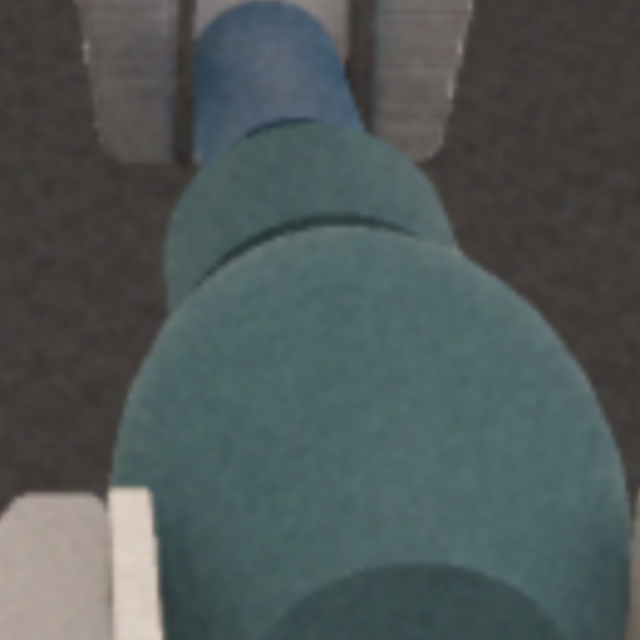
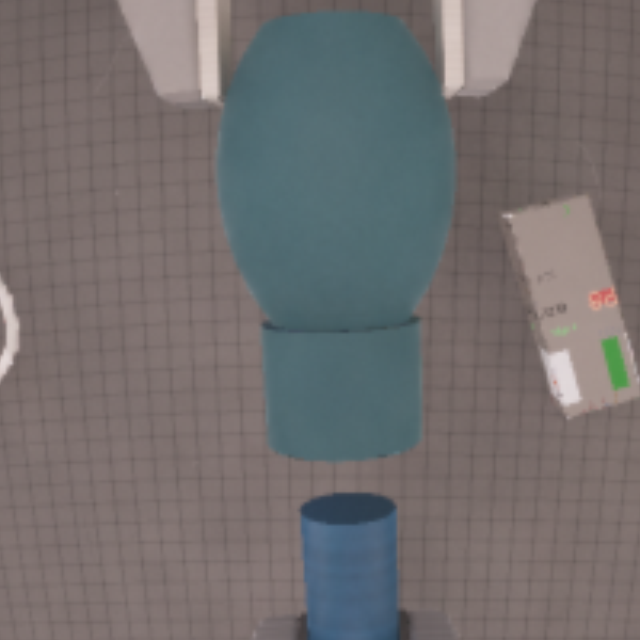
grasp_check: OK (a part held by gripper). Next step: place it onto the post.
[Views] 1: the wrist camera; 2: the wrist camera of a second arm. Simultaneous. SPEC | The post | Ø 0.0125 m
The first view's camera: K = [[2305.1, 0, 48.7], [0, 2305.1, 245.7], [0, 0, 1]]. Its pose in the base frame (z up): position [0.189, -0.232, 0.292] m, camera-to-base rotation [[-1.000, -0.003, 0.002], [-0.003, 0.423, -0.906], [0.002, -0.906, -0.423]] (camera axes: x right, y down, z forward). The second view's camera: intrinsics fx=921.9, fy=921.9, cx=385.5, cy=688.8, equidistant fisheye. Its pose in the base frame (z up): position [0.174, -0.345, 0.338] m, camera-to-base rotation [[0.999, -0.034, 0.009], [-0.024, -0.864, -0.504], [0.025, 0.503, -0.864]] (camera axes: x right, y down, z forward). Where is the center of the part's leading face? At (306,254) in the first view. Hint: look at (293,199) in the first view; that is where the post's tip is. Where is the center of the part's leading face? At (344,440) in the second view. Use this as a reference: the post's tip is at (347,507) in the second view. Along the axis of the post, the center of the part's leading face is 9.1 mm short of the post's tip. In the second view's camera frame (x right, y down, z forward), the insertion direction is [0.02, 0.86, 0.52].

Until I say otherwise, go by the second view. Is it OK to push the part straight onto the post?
Yes. It's lined up and straight, so guide it straight on.
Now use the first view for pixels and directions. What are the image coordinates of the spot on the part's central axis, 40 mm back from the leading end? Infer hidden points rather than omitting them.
(377,569)
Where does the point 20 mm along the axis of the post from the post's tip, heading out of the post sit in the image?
(322,320)
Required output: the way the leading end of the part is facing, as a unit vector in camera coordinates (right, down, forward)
[0.01, -0.41, 0.91]
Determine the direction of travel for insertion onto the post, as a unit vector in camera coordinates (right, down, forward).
[0.00, -0.41, 0.91]
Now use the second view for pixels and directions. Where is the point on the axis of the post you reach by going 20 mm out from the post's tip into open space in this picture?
(341,356)
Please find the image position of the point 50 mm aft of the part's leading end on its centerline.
(332,42)
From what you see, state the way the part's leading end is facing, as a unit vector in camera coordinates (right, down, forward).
[0.02, 0.86, 0.51]
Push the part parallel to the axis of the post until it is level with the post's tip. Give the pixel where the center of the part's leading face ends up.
(347,507)
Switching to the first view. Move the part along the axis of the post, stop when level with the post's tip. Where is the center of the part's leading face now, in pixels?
(293,202)
